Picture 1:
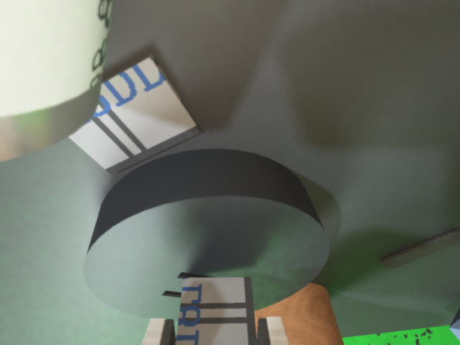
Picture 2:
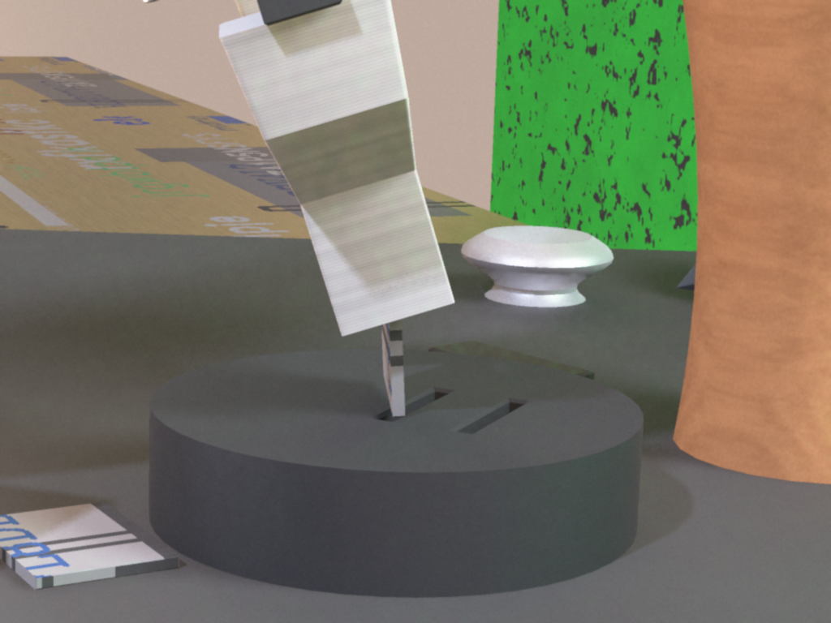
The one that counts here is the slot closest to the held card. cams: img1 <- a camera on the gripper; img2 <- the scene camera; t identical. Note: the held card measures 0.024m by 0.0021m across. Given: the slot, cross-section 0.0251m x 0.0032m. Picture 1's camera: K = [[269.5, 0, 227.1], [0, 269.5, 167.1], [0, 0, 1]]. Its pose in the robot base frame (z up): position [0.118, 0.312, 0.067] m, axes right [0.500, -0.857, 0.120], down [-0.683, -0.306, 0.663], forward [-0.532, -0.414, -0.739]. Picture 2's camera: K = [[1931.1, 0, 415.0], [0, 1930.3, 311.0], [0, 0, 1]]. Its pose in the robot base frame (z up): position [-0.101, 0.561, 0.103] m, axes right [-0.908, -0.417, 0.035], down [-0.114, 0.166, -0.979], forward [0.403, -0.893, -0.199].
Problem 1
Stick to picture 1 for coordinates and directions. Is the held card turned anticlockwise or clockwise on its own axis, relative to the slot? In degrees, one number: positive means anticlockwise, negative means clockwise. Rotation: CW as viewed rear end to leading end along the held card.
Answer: 30
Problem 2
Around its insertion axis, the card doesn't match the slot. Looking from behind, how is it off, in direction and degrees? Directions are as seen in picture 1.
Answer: Counter-clockwise by 30°
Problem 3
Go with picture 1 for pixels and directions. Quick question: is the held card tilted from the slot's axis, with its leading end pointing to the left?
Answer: no
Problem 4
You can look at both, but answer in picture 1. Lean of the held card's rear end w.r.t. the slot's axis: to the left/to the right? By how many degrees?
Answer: left, 6°
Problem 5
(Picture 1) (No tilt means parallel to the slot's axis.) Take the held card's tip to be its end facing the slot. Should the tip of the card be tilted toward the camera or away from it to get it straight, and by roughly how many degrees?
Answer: Toward the camera, 4°
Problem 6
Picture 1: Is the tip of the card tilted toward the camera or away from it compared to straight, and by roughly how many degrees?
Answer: Away from the camera, 4°
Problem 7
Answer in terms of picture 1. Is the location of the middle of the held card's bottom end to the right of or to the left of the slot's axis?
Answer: right
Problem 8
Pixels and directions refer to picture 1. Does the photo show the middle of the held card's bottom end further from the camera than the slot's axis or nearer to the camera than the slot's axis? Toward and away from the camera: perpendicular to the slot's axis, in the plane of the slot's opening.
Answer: nearer
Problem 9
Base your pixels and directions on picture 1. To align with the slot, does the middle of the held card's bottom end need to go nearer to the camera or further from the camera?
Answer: further
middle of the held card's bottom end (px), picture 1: (217, 278)
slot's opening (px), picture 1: (212, 279)
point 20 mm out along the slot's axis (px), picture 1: (217, 341)
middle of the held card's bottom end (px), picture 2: (393, 392)
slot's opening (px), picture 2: (414, 403)
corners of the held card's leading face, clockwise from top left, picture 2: (382, 370), (393, 369), (405, 416), (392, 417)
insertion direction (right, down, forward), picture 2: [-0.03, 0.98, 0.20]
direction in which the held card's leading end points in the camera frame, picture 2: [0.03, 0.95, 0.31]
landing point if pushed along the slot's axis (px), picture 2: (393, 400)
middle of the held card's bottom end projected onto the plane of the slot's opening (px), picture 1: (217, 274)
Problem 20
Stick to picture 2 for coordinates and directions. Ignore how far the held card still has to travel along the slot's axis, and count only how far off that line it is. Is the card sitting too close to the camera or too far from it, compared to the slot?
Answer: Too far
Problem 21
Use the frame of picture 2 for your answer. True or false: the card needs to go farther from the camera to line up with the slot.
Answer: False
